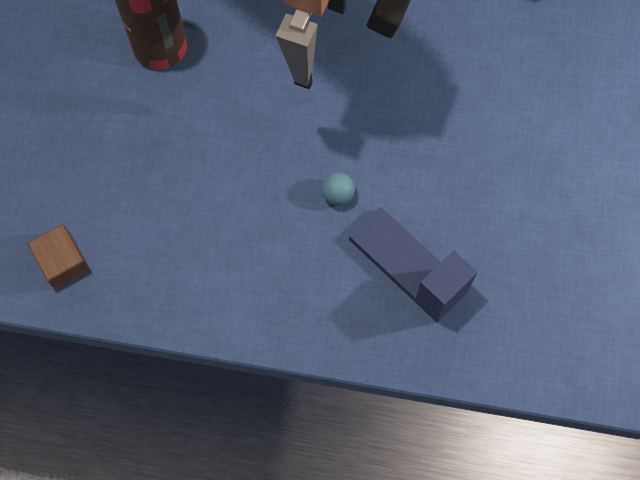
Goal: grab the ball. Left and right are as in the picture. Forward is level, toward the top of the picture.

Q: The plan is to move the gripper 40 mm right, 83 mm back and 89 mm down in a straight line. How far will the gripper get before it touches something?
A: About 85 mm
